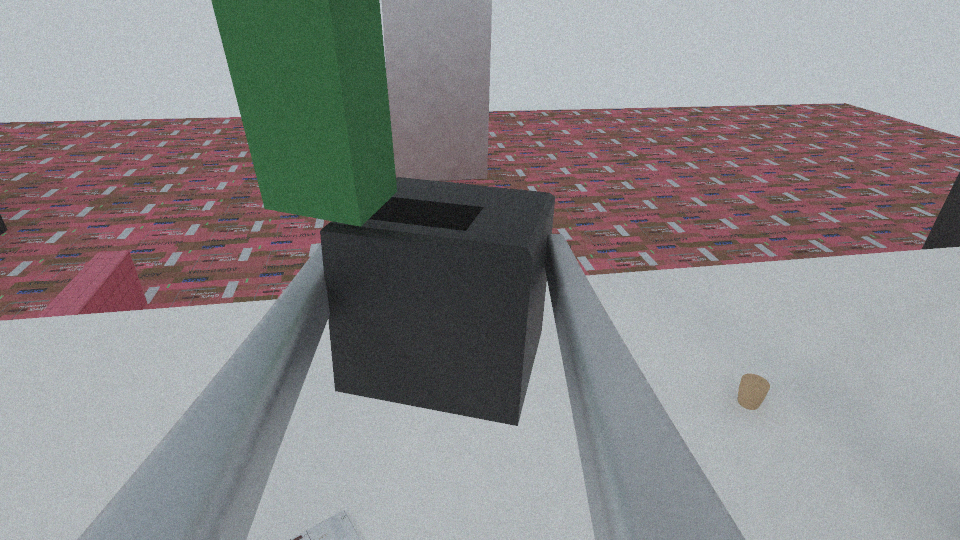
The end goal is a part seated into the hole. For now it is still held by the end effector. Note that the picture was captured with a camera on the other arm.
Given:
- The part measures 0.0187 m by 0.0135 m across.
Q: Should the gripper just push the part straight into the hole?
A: No. Swing the part's rear end 3.7 deg to the right and 9.4 deg away from the viewer, pivoting on its leading end. Turn it 5.0 deg anticlockwise, as seen from its rear end. Shift the part 16.8 mm to the right and 2.6 mm away from the viewer. Then slide it straight in.

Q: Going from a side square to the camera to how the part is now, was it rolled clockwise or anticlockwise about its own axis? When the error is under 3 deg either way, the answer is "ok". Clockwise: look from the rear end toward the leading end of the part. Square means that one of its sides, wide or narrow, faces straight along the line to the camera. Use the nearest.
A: clockwise

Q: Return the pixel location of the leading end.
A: (333, 200)

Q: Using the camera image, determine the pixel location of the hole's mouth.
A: (426, 212)

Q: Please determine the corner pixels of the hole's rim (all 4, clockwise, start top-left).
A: (363, 218), (392, 196), (484, 207), (465, 231)

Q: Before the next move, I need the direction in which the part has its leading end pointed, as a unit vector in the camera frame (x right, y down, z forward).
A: [0.00, 0.82, 0.57]

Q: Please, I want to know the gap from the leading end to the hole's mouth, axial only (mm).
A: 3.6

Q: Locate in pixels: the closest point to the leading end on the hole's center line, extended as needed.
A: (426, 194)

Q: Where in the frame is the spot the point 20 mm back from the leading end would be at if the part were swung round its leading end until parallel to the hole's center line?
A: (323, 81)

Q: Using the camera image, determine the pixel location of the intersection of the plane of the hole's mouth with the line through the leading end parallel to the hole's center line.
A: (334, 219)
